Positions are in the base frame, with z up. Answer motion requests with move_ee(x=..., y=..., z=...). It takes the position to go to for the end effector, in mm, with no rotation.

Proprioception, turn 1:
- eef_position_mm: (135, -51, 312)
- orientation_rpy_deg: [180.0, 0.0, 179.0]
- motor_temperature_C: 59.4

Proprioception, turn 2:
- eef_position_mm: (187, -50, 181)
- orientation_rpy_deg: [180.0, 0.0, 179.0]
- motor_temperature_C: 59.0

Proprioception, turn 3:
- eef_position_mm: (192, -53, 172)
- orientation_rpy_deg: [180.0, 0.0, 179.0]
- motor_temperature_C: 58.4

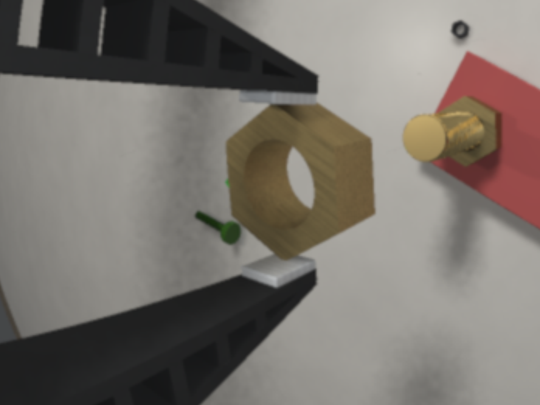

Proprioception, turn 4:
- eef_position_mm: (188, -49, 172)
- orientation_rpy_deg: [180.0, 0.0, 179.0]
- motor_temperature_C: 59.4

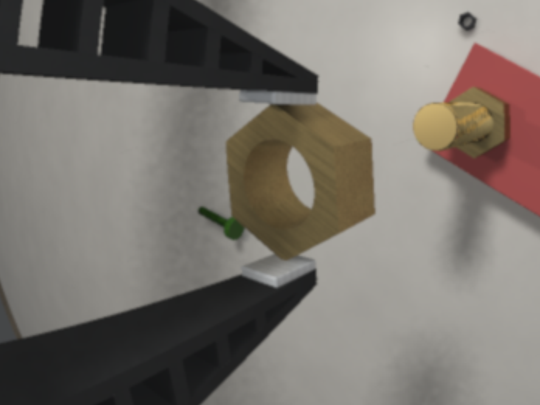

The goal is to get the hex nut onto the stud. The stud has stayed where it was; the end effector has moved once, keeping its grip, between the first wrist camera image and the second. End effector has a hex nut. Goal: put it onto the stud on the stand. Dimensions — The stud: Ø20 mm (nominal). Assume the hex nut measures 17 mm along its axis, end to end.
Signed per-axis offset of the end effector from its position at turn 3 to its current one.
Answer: (-4, 4, 0)

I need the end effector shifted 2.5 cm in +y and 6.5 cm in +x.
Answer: move_ee(x=253, y=-24, z=172)

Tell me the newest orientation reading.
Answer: [180.0, 0.0, 179.0]
